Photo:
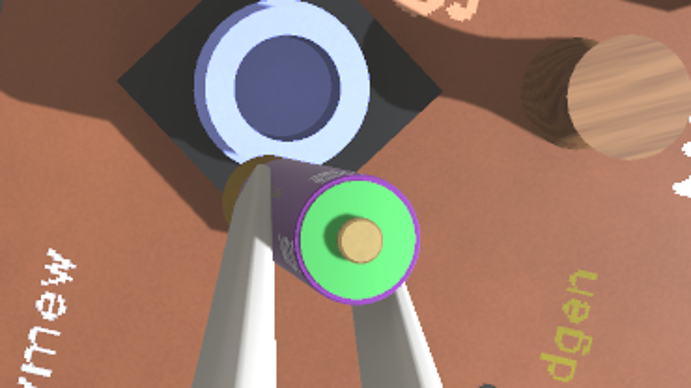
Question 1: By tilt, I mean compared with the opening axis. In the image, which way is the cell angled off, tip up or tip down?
Tip down
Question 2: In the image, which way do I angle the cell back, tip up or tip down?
Tip up
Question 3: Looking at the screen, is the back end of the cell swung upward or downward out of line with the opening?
upward
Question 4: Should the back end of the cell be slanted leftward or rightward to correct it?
It should be slanted leftward.
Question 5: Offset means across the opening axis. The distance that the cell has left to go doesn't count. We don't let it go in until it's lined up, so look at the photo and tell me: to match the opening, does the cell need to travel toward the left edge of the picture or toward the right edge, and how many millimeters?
Toward the right edge, 3.5 mm
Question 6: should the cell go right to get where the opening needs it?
yes
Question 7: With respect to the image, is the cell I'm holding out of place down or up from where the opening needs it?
down
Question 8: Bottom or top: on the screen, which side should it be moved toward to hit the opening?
top
